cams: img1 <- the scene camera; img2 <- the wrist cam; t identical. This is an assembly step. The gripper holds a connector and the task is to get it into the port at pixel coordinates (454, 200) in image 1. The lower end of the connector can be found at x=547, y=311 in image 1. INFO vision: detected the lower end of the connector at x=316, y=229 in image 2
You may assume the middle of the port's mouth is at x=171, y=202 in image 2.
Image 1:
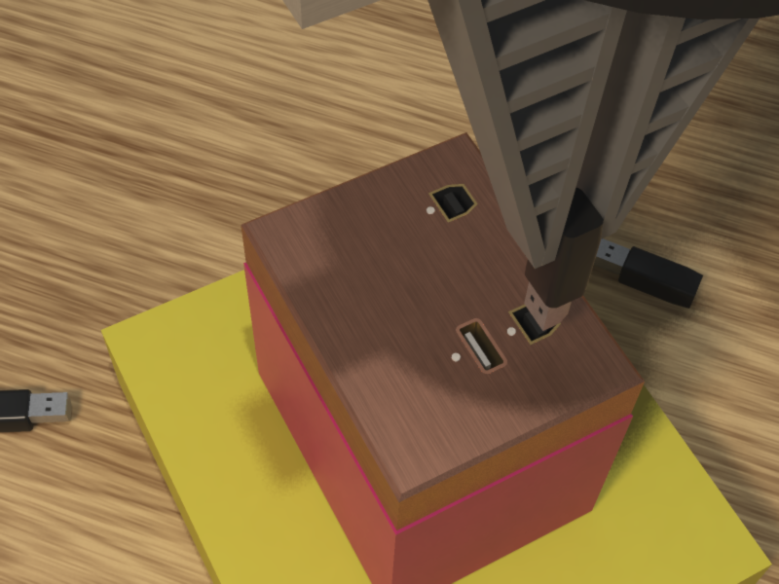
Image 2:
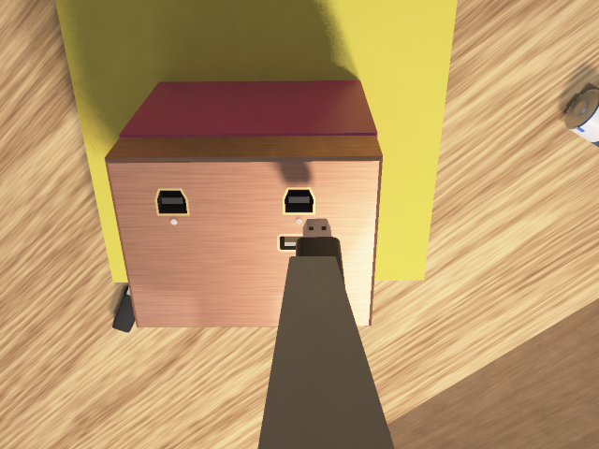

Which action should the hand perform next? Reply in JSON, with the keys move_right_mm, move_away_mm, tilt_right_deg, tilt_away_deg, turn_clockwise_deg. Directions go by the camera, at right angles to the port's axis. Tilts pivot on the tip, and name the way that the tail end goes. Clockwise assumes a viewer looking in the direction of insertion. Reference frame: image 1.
{"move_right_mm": -26.0, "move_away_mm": 35.5, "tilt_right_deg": 0, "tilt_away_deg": 0, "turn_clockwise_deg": 0}
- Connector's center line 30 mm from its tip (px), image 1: x=566, y=235
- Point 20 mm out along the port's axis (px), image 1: x=460, y=150
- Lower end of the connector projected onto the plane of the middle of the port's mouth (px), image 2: x=315, y=207
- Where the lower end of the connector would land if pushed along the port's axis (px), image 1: x=539, y=340

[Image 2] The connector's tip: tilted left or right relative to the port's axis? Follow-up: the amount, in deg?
0°
